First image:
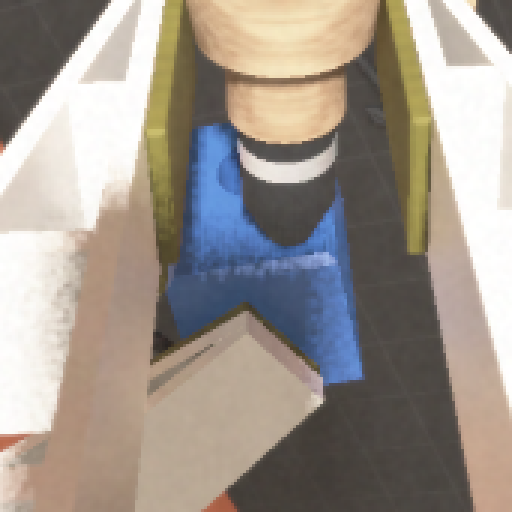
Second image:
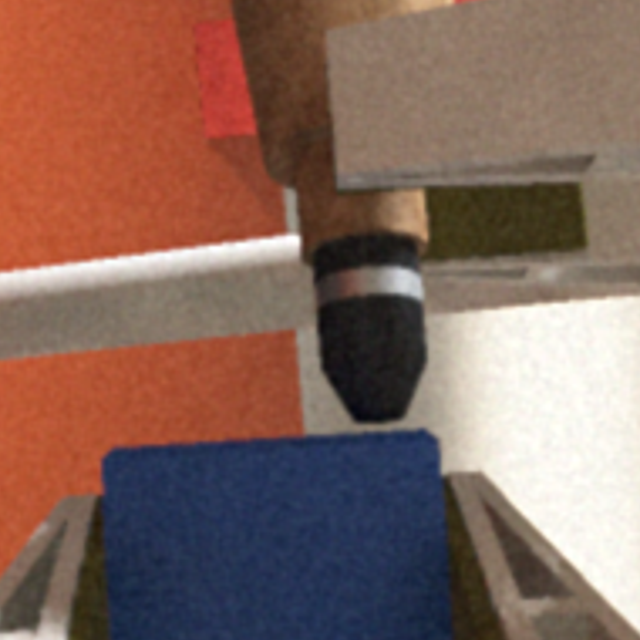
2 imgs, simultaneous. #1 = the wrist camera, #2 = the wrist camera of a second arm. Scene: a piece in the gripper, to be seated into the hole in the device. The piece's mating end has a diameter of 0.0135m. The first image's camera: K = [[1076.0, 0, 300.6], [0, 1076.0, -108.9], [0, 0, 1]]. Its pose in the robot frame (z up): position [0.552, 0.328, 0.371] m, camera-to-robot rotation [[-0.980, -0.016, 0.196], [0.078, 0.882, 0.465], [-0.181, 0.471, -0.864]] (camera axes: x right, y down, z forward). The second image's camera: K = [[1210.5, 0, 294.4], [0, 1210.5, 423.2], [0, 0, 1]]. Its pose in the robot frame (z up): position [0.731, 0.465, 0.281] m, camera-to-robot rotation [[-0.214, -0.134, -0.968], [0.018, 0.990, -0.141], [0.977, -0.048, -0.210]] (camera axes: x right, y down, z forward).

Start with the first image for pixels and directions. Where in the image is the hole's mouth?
[258, 166]

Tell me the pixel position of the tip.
[289, 229]

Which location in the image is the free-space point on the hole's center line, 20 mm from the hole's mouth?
[233, 63]

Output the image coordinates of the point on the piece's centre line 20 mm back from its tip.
[286, 115]

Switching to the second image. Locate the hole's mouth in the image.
[235, 443]

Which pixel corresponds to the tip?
[379, 419]

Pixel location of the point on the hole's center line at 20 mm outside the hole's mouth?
[225, 276]

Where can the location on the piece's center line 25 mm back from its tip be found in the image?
[362, 228]

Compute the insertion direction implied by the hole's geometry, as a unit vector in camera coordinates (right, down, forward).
[0.06, 1.00, -0.04]

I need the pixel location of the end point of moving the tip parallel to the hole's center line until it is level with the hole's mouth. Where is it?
[380, 435]

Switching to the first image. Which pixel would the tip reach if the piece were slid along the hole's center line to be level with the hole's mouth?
[292, 240]

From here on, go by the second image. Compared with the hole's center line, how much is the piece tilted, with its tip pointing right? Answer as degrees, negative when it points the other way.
1

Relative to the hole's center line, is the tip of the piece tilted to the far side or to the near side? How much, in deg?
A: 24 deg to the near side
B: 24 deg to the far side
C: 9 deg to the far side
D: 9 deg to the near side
D

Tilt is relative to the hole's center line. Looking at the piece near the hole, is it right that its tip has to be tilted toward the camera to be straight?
No

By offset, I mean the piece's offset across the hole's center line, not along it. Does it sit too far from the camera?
Yes.

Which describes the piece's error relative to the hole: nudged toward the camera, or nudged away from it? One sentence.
It's nudged away from the camera.
